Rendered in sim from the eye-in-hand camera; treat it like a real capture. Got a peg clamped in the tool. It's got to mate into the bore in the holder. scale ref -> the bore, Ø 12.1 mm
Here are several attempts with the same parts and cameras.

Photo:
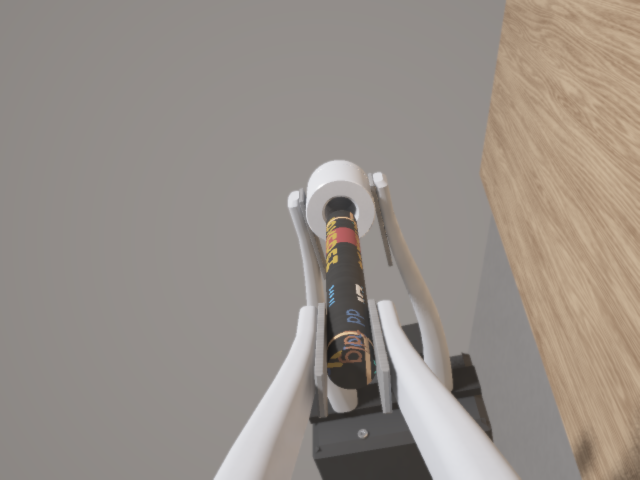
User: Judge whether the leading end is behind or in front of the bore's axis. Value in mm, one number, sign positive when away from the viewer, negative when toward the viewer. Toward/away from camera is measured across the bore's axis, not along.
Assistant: 0.0
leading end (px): [341, 224]
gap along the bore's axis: 11.6 mm

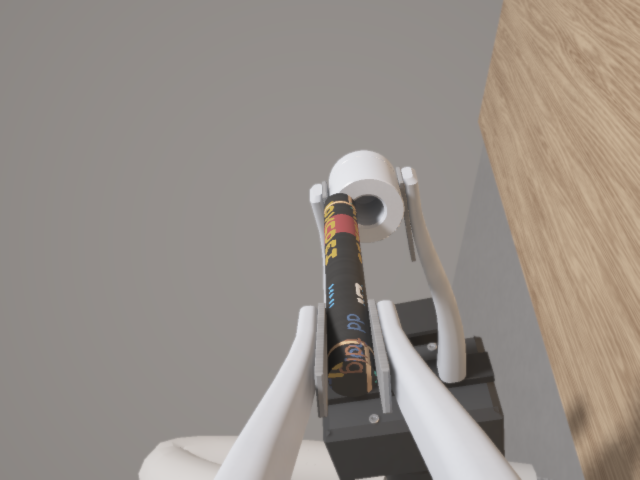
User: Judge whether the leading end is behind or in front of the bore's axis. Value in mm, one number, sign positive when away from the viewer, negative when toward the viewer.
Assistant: -3.2
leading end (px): [339, 207]
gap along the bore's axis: 0.1 mm

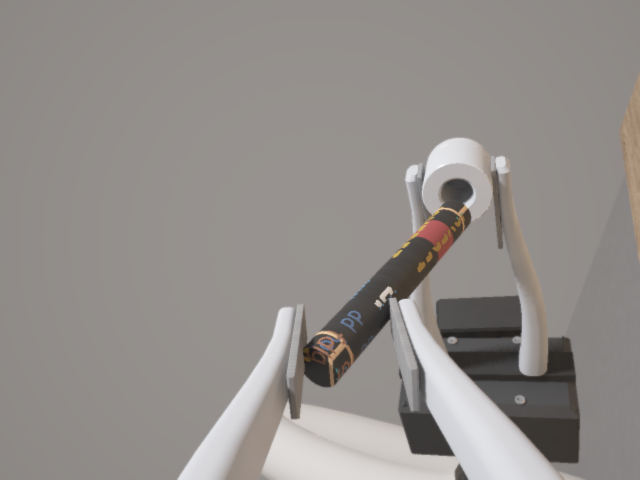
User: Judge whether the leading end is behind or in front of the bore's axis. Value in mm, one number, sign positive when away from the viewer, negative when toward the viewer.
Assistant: -4.9
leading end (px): [455, 215]
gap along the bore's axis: 26.4 mm

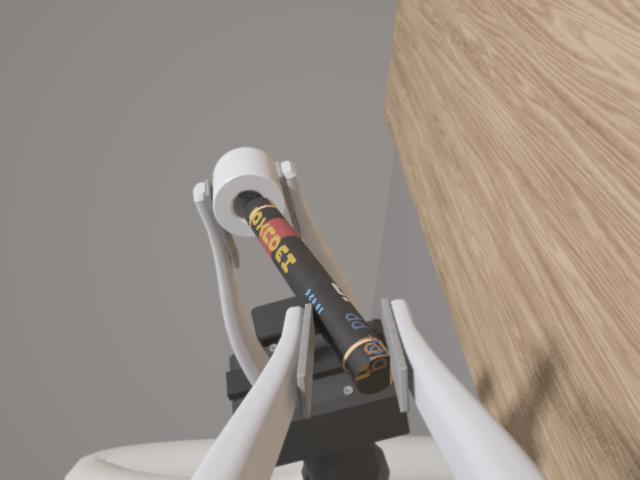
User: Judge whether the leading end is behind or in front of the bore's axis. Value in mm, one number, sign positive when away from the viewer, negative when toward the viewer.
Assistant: -4.1
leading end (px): [259, 211]
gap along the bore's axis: 12.7 mm

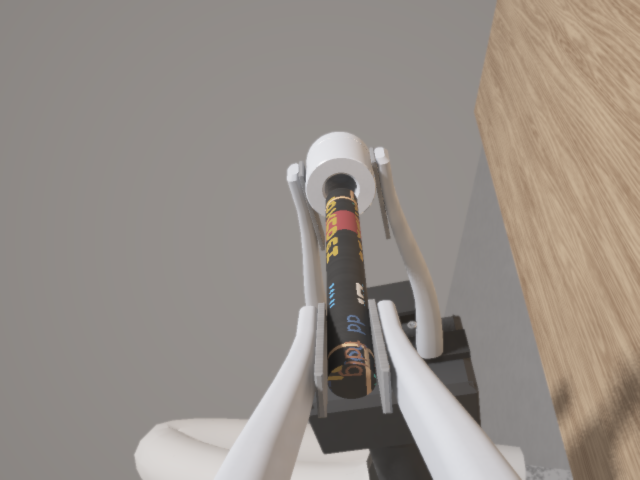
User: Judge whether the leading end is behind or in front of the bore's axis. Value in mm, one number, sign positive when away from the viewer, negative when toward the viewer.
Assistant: -1.6
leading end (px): [341, 202]
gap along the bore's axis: 13.0 mm

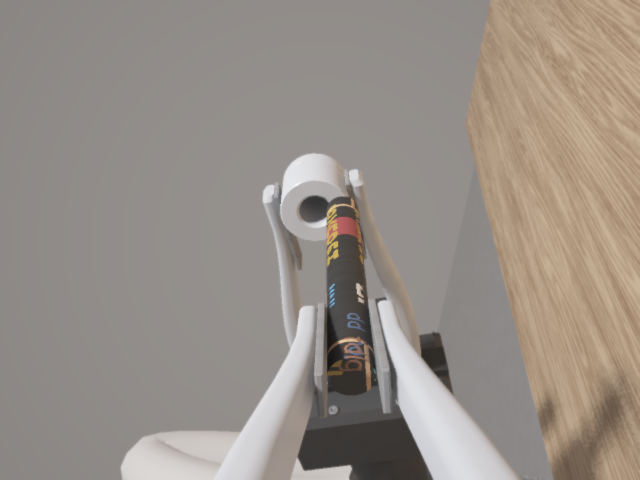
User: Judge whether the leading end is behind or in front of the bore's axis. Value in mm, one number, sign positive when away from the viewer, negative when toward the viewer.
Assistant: -5.8
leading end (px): [342, 210]
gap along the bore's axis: 11.3 mm
